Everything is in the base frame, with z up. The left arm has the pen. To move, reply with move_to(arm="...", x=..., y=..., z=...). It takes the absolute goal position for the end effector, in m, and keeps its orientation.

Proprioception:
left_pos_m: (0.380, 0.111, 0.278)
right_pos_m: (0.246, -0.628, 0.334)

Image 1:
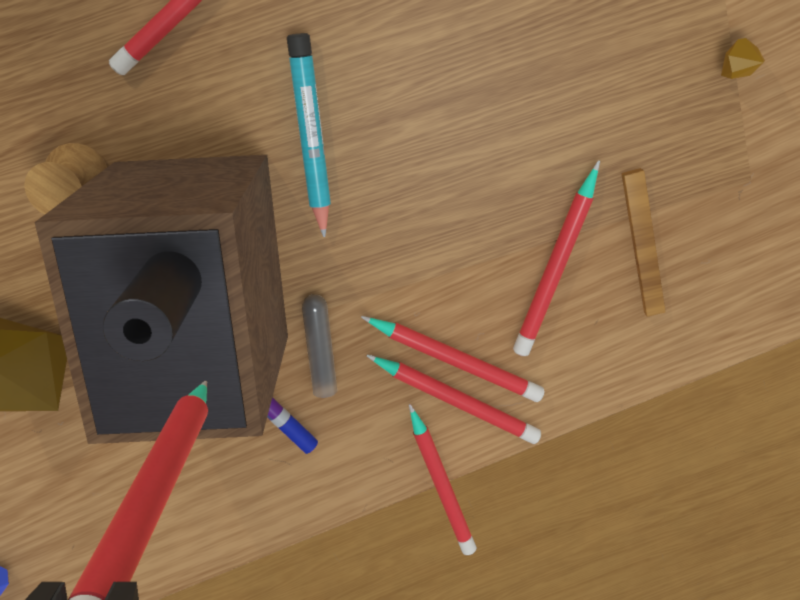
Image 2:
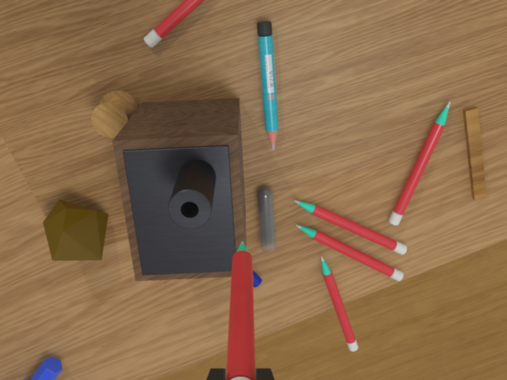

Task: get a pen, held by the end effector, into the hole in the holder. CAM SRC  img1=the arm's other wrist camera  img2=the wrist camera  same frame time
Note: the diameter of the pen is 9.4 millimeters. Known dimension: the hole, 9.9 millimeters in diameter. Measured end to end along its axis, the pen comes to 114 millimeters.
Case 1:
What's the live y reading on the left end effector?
0.111 m

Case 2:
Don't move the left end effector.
move_to(arm="left", x=0.380, y=0.111, z=0.278)
